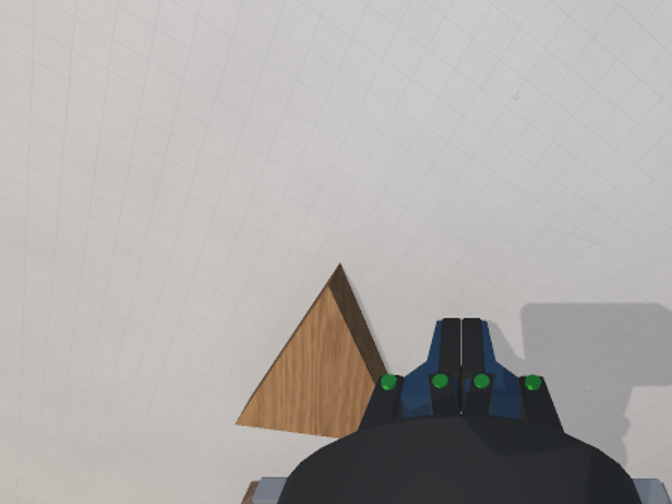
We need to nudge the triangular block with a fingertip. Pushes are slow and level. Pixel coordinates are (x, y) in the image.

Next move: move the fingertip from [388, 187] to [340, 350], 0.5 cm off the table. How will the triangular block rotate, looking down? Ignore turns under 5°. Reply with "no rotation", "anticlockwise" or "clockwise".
anticlockwise
